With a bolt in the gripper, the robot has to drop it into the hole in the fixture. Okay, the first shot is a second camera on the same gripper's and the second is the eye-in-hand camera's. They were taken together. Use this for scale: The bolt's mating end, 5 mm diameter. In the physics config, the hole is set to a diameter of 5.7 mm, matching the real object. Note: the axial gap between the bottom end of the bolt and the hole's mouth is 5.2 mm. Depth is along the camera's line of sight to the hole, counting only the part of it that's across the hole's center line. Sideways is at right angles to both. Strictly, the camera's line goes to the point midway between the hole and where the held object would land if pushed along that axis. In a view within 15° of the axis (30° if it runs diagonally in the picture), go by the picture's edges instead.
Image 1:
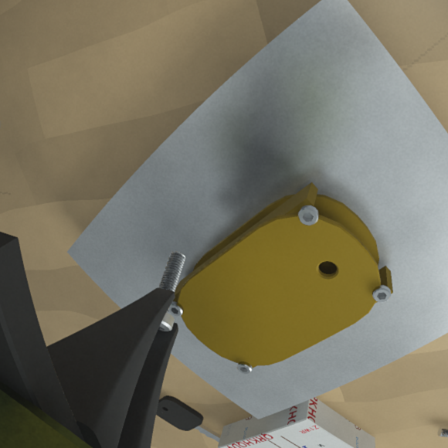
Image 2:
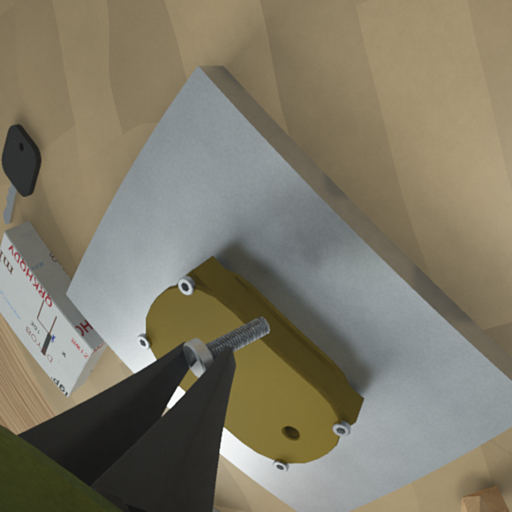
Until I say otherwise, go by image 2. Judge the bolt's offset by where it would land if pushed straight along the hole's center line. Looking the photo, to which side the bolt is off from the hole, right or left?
Left
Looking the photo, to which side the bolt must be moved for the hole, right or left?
Right
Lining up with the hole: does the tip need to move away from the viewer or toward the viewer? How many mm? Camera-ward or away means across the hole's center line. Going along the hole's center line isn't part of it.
37.9 mm away
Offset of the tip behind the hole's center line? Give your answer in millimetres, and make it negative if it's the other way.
-37.9
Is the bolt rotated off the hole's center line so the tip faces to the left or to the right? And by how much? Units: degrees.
21.0 degrees right
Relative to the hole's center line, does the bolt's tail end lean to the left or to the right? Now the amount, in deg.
21.0 degrees left
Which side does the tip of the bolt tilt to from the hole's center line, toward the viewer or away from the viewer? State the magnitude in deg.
14.2 degrees toward
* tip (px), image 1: (178, 255)
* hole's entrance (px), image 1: (327, 270)
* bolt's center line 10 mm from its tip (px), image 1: (168, 284)
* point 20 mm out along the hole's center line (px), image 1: (321, 314)
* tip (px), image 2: (264, 325)
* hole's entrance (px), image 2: (291, 433)
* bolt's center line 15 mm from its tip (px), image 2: (218, 348)
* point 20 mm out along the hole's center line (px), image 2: (268, 477)
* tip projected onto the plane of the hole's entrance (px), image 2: (271, 315)
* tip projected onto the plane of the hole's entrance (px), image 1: (184, 246)
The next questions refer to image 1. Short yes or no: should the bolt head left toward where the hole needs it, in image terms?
No
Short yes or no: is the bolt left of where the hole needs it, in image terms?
Yes
